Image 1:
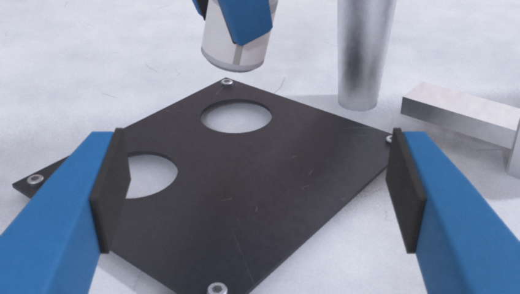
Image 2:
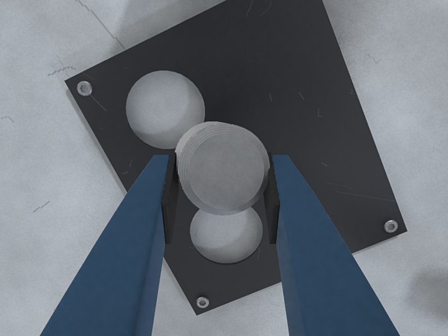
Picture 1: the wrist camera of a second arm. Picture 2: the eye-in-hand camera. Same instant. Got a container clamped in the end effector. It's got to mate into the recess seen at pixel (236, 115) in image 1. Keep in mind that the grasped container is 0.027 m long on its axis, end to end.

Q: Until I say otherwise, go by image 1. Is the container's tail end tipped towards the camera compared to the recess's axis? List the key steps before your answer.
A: Leading end at (231, 59)
10 mm back along its center line: (236, 33)
If it were straight, that would be at (230, 31)
The difference has a component of 0.9 px towards the camera
At about 1.05 px/mm, that's 0.9 / 1.05 = 0.9 mm
Its tail end leans asin(0.9 / 10) = 5° that way, so its leading end points away from the camera
=> Yes
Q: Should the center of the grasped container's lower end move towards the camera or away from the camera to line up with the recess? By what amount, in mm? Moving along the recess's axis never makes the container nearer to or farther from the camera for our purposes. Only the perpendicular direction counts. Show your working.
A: Image 1: leading end at (231, 59), recess at (236, 115)
Image 2: leading end at (211, 158), recess at (165, 111)
Let g be the gap along the axis, d the offset away from image 1's camera, and s the offset to the right in image 1
s ≈ -1.0 mm
In image 1 it looks 19.1 mm out along the axis: 0.88 g + 0.47 d = 19.1
In image 2 it looks 18.8 mm across the axis (right is positive): -0.96 d - 0.28 s = 18.8
Solving: g = 32.0 mm, d = -19.3 mm
=> 19.3 mm away
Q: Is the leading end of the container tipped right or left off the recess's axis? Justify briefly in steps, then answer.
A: Leading end at (231, 59)
10 mm back along its center line: (236, 33)
If it were straight, that would be at (230, 31)
The difference has a component of 6.2 px right
At about 2.99 px/mm, that's 6.2 / 2.99 = 2.1 mm
Its tail end leans asin(2.1 / 10) = 12° that way, so its leading end points left
=> Left
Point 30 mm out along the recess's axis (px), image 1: (233, 44)
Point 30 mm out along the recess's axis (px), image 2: (151, 128)
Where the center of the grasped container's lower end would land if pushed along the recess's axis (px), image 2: (213, 134)
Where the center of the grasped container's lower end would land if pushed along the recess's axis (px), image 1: (234, 139)
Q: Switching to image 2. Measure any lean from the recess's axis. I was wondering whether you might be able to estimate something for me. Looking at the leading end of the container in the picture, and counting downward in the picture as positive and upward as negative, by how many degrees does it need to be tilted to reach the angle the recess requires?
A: -9°
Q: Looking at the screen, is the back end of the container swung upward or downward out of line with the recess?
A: upward
